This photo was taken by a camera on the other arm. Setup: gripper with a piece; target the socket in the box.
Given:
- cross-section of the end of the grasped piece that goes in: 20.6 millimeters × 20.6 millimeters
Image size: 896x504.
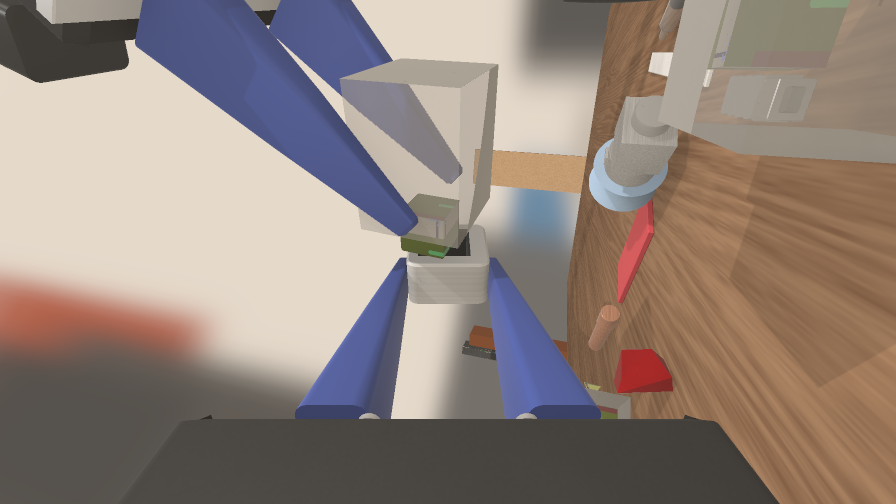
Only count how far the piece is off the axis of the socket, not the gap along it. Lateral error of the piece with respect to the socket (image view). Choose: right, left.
Left
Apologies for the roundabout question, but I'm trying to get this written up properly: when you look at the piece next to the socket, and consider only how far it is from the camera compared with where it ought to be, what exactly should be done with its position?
Move it farther from the camera
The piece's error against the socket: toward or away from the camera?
Toward
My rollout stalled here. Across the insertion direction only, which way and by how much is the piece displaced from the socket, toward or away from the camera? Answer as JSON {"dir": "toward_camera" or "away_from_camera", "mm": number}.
{"dir": "toward_camera", "mm": 1.6}
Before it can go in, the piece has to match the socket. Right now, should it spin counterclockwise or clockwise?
counterclockwise
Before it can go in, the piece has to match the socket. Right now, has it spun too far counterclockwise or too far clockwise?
clockwise
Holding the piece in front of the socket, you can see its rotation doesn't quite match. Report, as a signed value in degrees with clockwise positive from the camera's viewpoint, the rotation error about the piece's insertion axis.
+20 degrees
